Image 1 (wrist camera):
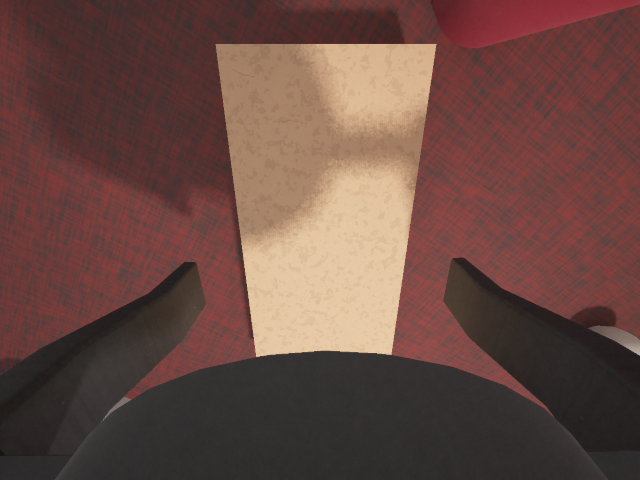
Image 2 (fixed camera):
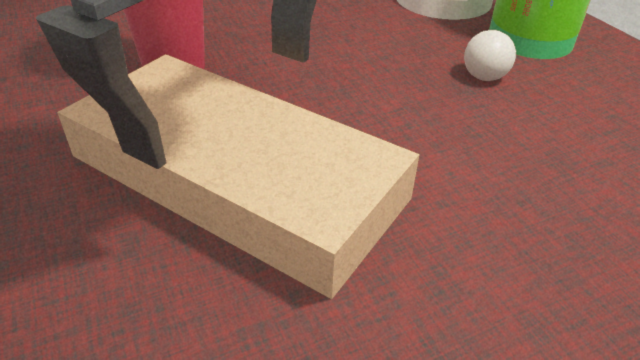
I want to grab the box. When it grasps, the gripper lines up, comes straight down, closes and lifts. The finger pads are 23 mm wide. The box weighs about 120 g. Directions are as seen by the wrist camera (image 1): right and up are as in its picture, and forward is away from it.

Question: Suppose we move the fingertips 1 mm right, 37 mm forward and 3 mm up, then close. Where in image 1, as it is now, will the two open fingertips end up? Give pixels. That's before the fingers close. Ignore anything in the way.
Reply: (231, 268) and (417, 265)

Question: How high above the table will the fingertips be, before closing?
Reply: 17 mm

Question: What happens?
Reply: It's held firmly, and lifts cleanly.

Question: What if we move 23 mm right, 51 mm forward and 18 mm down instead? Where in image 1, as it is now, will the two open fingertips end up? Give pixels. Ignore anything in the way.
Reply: (274, 299) and (445, 297)

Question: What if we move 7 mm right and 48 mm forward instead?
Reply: (246, 271) and (420, 268)

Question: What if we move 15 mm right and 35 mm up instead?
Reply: (234, 203) and (480, 199)

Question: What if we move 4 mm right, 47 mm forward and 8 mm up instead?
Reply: (242, 259) and (416, 256)

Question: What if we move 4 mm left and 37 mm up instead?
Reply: (193, 200) and (438, 195)

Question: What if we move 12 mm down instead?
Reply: (201, 311) and (447, 308)

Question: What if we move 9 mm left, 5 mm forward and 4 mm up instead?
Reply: (186, 273) and (422, 269)
